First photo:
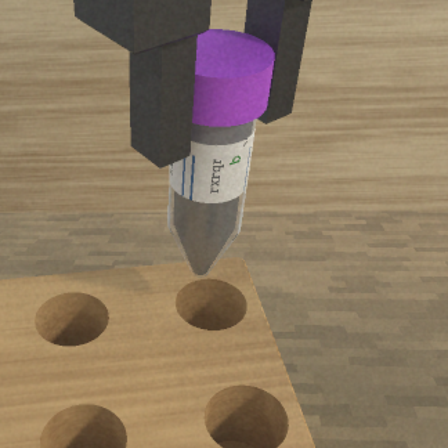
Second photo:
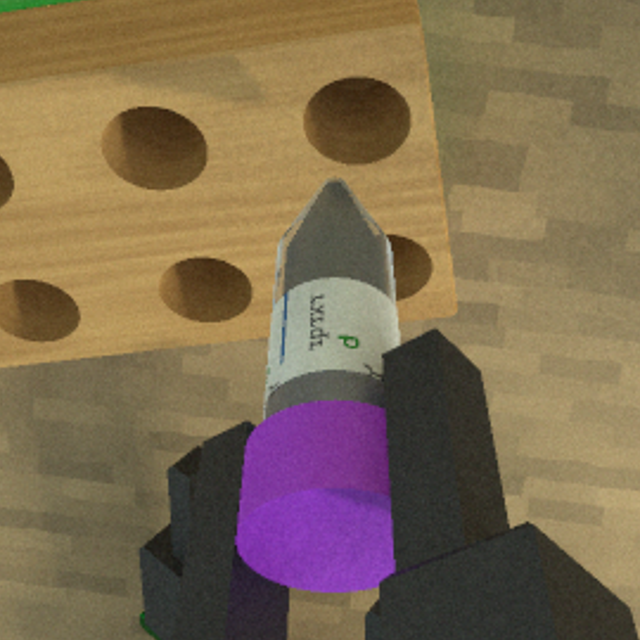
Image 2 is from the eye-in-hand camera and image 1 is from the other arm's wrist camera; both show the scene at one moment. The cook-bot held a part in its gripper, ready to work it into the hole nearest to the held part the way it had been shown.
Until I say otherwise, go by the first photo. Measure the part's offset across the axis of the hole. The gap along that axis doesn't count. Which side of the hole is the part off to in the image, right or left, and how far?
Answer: Left, 5.0 mm

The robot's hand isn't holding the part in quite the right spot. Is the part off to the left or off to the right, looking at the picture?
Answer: It's off to the left.

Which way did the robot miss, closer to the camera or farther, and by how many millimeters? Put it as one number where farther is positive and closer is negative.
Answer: -4.4 mm

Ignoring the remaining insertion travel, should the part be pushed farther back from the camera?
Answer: Yes.

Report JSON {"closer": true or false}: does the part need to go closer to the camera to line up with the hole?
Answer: {"closer": false}
